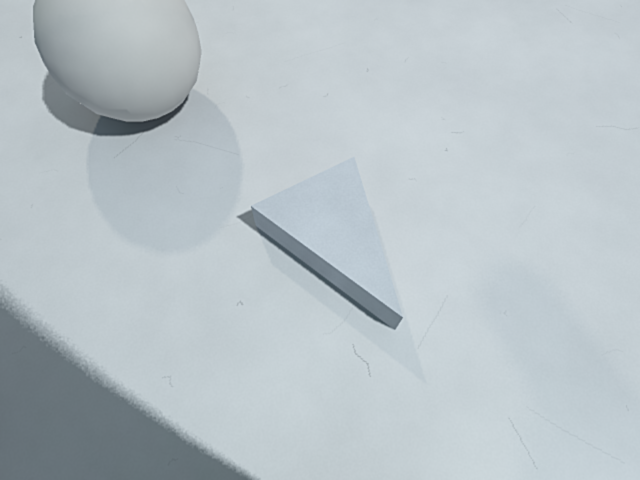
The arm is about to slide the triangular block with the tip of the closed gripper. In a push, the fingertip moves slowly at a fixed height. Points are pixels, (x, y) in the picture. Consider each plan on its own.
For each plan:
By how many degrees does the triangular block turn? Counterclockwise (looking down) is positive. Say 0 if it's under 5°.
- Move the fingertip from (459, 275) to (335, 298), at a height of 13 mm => -39
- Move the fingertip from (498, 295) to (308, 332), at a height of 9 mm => -45
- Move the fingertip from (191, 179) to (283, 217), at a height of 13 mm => 10
